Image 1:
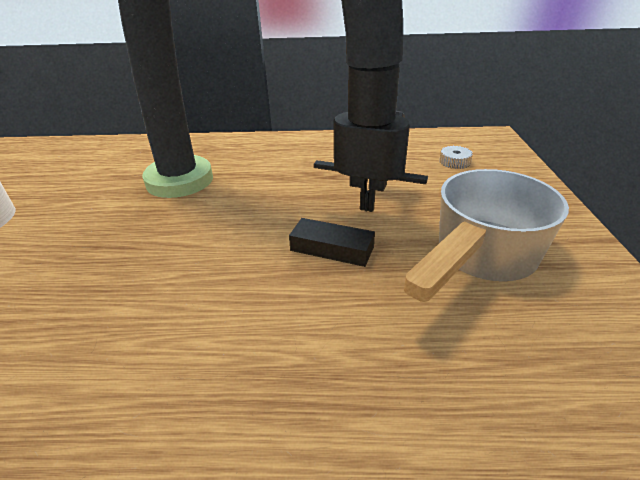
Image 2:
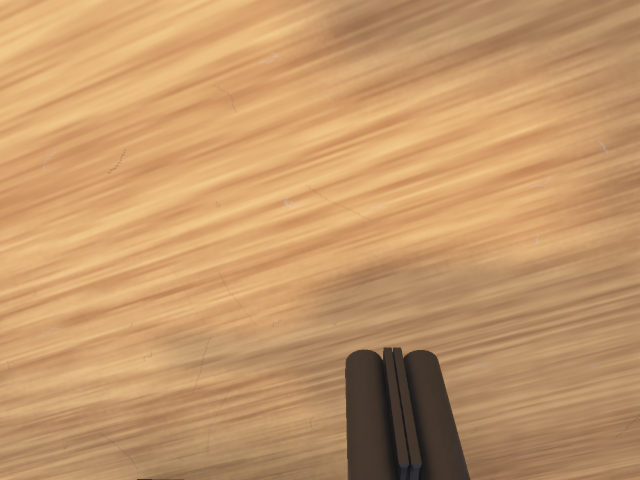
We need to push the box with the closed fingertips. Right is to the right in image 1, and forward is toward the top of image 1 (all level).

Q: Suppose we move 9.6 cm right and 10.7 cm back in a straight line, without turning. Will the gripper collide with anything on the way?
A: Yes.
